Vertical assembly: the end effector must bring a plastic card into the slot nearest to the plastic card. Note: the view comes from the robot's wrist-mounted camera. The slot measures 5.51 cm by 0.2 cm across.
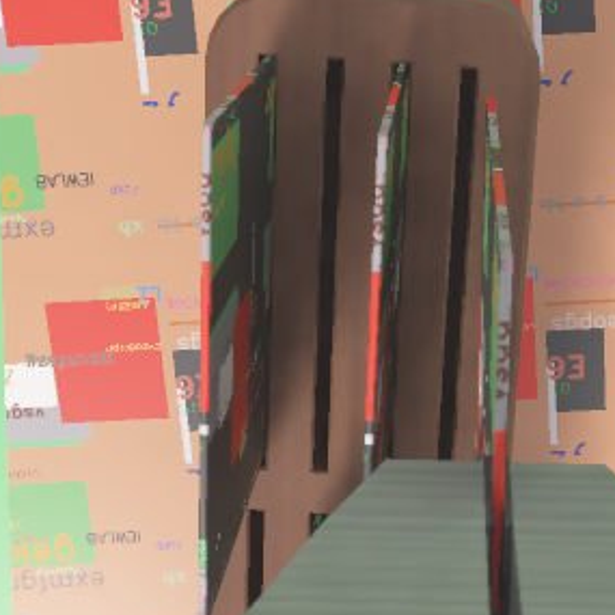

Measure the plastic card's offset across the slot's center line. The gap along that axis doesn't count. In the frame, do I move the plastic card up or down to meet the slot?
up
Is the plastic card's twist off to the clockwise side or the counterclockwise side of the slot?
counterclockwise
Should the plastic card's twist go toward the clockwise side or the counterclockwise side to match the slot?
clockwise
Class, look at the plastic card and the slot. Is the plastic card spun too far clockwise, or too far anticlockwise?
anticlockwise
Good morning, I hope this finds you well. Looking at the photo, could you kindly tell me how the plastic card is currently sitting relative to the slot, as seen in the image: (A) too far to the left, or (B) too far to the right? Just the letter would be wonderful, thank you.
B
